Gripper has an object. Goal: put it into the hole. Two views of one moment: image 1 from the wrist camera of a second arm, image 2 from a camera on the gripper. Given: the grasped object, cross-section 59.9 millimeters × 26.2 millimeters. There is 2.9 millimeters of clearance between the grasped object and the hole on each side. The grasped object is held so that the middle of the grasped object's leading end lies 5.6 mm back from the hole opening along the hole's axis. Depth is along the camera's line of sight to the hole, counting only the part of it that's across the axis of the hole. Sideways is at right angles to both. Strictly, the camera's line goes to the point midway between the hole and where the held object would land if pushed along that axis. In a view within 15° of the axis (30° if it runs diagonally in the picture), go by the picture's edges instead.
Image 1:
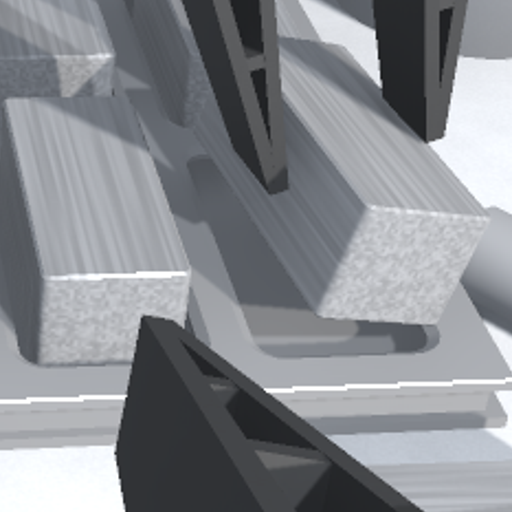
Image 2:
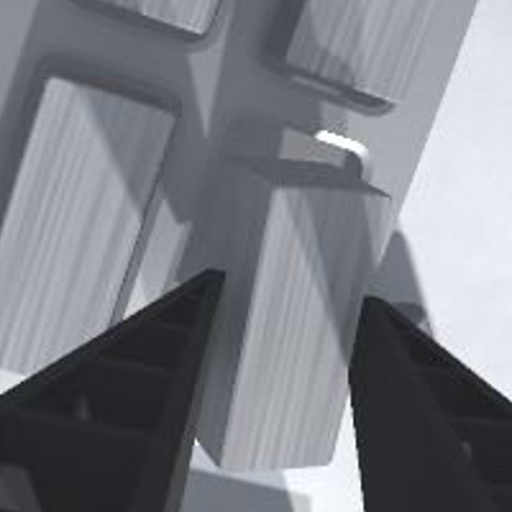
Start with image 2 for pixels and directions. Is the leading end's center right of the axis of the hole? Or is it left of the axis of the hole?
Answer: left
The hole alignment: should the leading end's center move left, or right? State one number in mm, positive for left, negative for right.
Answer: -1.6
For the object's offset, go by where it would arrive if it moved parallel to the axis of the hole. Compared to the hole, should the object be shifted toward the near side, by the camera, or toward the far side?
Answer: Toward the near side, 1.6 mm.
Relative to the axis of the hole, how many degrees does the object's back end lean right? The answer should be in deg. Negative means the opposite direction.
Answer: 10
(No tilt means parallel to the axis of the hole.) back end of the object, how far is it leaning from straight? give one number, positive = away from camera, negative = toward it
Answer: +11°
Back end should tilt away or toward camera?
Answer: toward
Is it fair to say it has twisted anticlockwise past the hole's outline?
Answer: Yes
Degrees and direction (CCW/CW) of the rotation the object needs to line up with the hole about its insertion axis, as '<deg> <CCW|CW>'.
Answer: 10 CW
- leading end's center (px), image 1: (307, 222)
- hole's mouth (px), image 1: (299, 239)
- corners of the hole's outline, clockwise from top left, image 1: (183, 150), (331, 146), (435, 345), (260, 352)
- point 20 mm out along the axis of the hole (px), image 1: (314, 152)
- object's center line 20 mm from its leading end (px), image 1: (347, 135)
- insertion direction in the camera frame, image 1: [-0.05, 0.86, 0.52]
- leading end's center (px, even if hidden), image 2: (254, 293)
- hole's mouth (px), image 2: (252, 275)
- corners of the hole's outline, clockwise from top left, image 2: (233, 110), (370, 156), (270, 423), (137, 390)
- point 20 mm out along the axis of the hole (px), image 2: (271, 306)
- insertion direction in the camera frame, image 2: [-0.24, -0.21, 0.95]
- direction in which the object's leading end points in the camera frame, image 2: [-0.46, -0.27, 0.85]
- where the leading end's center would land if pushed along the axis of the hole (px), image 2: (249, 285)
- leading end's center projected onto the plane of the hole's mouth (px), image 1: (302, 246)
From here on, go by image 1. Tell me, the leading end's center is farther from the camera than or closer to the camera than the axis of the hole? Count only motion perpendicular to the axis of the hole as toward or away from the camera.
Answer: closer
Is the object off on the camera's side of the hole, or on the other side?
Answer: the camera's side
